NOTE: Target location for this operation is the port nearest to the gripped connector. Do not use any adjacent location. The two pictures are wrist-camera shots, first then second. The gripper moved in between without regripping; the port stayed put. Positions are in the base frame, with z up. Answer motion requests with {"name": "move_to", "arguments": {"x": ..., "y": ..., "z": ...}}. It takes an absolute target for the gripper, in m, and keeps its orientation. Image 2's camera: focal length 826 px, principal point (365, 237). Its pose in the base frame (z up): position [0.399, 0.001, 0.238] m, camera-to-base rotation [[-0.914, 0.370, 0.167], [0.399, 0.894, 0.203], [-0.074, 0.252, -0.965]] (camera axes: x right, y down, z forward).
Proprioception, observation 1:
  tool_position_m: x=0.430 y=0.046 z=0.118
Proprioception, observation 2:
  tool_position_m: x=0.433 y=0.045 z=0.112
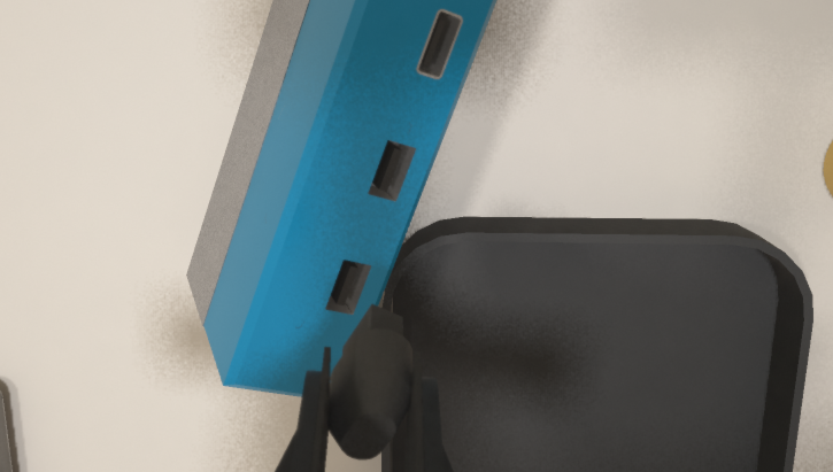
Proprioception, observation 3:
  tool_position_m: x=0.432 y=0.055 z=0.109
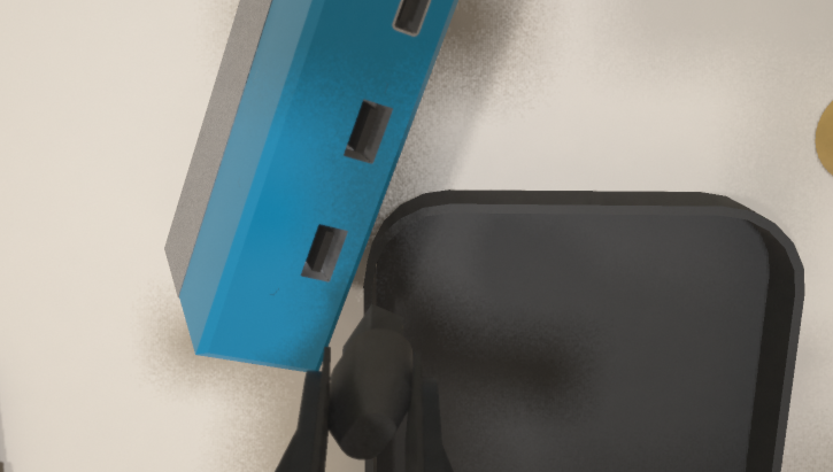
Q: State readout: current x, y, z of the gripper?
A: x=0.432 y=0.055 z=0.109

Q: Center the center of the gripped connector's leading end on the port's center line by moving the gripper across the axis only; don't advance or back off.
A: {"name": "move_to", "arguments": {"x": 0.431, "y": 0.052, "z": 0.110}}

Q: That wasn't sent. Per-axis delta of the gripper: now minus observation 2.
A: x=-0.001 y=0.010 z=-0.003

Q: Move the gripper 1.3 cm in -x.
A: {"name": "move_to", "arguments": {"x": 0.419, "y": 0.055, "z": 0.109}}
